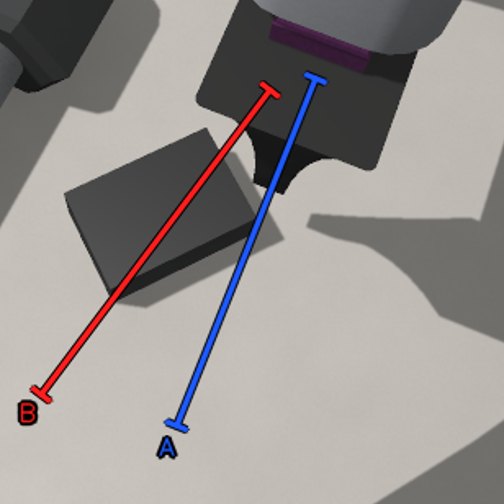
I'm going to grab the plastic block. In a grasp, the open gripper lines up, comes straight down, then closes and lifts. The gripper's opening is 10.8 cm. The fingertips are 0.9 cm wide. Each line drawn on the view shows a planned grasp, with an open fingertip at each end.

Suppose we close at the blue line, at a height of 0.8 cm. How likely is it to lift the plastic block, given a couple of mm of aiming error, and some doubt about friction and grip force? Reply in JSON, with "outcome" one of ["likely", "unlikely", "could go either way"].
{"outcome": "unlikely"}
